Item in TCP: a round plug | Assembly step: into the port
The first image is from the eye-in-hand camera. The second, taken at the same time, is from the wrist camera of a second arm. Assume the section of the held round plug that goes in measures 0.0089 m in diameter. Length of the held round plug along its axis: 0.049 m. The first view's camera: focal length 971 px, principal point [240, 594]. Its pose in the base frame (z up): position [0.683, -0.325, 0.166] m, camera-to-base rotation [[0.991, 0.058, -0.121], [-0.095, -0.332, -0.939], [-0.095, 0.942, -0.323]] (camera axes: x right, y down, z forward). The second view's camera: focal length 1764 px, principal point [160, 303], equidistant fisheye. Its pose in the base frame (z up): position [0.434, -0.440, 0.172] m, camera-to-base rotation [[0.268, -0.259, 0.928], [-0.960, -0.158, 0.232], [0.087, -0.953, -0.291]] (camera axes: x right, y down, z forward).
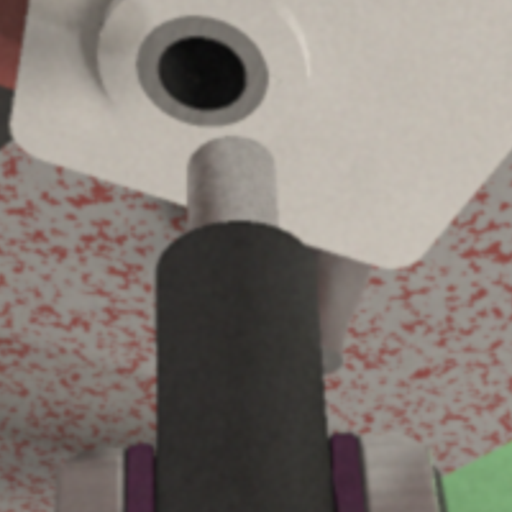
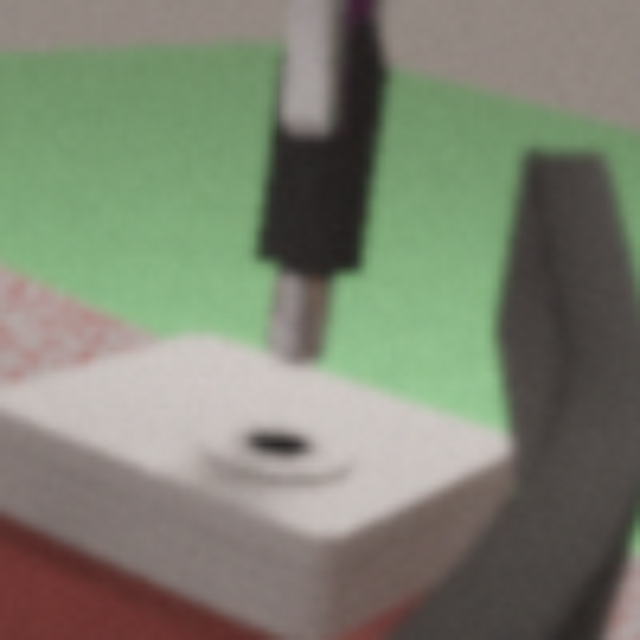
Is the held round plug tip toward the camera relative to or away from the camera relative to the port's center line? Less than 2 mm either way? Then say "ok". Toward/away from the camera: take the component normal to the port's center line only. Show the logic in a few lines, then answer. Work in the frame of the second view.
The second view: tip at [294, 362], port at [279, 444]
The first view: tip at [230, 160], port at [202, 74]
Let g be the gap along the axis, d the offset away from the second view's camera, and s the offset to the right in the second view
s ≈ 0.7 mm
In the second view it looks 11.8 mm out along the axis: 0.93 g + 0.36 d = 11.8
In the first view it looks 4.0 mm across the axis (right is positive): 0.92 d + 0.4 s = 4.0
Solving: g = 11.1 mm, d = 4.0 mm
Answer: away
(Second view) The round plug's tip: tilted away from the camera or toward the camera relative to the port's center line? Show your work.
If it were straight, the round plug would be seen about 72° from end-on
It's seen about 79° from end-on
Its back end leans 79 - 72 = 7° away from the camera, so its tip points toward the camera
Answer: toward
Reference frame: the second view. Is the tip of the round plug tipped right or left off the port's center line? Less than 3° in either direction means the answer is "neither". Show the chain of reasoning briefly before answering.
Tip at [294, 362]
30 mm back along its center line: [323, 151]
If it were straight, that would be at [317, 154]
The difference has a component of 5.5 px right
At about 7.26 px/mm, that's 5.5 / 7.26 = 0.8 mm
Its back end leans asin(0.8 / 30) = 2° that way, so its tip points left
Answer: neither
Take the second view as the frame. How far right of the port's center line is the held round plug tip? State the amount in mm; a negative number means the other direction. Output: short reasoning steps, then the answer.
Tip at [294, 362], port at [279, 444]
Gap along the axis ≈ 11.1 mm
Pushed straight in, it lands at [285, 434]
Its miss has a component of 5.3 px right
Scale that way ≈ 7.03 px/mm
Offset = 5.3 / 7.03 = 0.8 mm
Answer: 0.8
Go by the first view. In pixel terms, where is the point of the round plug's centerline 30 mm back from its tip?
[241, 424]
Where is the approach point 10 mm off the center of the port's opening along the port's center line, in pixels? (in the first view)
[191, 150]
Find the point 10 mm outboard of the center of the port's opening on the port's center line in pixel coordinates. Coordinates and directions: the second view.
[287, 377]
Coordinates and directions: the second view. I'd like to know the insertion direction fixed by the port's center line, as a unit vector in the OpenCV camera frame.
[-0.09, 0.95, 0.29]
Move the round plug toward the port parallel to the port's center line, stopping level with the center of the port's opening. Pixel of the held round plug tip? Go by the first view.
[241, 75]
